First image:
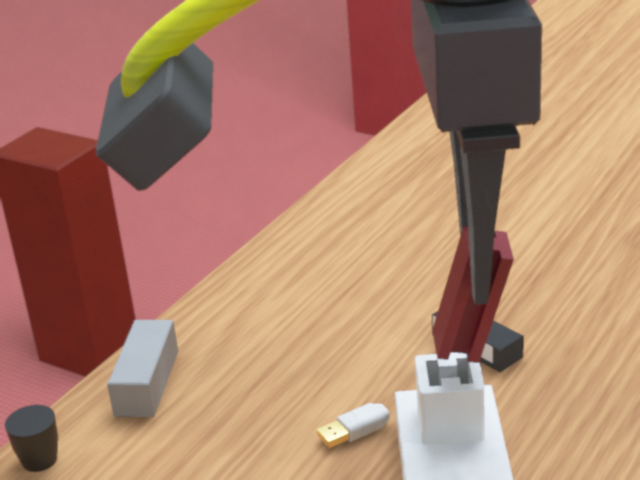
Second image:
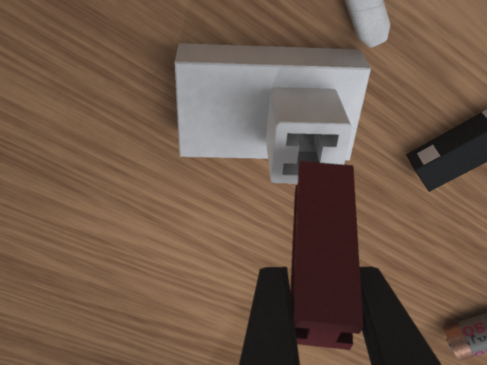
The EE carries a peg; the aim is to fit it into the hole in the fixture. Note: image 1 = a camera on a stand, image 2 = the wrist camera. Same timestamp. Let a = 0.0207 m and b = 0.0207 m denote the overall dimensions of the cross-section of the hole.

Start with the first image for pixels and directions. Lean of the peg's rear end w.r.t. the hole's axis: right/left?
right
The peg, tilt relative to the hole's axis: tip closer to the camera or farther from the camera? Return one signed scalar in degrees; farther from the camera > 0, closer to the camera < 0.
6
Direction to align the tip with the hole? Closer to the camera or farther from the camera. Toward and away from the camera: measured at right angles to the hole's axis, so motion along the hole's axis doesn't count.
closer
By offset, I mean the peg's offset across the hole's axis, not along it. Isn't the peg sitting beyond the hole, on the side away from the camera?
Yes
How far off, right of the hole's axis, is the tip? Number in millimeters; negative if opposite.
3
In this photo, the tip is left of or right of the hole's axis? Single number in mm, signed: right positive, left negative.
3
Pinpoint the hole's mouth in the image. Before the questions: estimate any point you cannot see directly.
[449, 371]
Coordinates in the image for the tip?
[455, 346]
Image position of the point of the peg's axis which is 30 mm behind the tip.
[470, 298]
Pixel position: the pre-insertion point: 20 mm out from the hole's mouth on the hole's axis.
[448, 337]
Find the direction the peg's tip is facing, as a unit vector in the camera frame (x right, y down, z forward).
[-0.17, 0.79, 0.59]
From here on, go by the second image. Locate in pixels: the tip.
[322, 179]
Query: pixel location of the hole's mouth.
[309, 155]
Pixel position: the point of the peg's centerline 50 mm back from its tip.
[323, 298]
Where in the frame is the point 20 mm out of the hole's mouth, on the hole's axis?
[317, 185]
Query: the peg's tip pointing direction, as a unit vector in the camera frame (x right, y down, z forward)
[0.11, -0.78, 0.62]
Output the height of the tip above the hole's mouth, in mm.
12 mm
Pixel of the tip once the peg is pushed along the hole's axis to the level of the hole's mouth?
[318, 162]
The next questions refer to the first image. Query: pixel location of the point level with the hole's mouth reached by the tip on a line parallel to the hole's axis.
[455, 366]
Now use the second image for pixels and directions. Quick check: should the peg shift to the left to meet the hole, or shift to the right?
It should shift to the left.
